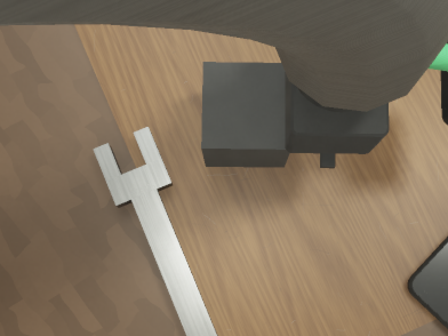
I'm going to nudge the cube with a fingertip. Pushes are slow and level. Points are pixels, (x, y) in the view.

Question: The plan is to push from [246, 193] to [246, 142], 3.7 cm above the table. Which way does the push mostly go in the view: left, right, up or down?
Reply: up

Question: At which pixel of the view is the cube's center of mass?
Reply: [246, 117]

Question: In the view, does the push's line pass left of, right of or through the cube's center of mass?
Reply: Through it

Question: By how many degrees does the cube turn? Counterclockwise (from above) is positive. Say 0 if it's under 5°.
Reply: 0
